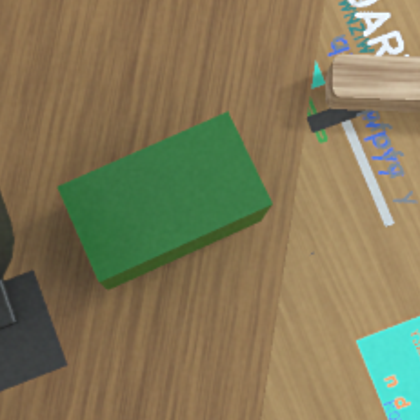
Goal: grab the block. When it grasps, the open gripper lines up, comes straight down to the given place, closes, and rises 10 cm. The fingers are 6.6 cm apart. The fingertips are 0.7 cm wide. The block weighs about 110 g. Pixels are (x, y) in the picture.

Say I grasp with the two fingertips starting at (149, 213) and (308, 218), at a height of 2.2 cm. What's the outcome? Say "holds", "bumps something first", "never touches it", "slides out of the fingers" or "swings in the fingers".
bumps something first
